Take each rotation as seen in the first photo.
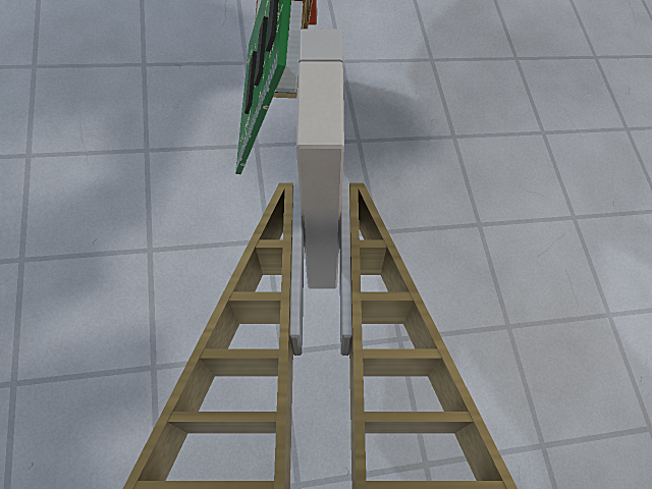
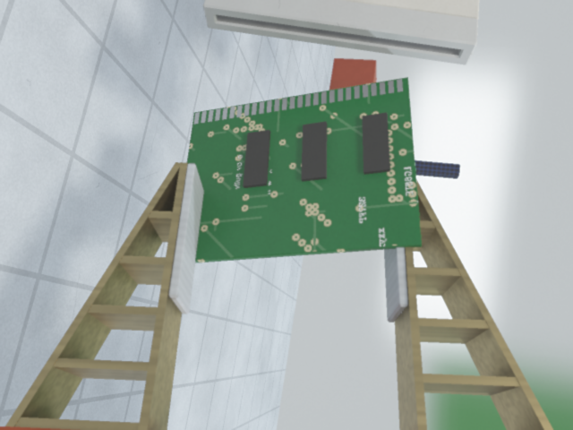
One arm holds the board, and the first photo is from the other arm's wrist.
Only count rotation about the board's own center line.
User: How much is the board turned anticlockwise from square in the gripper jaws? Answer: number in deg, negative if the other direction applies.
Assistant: -17
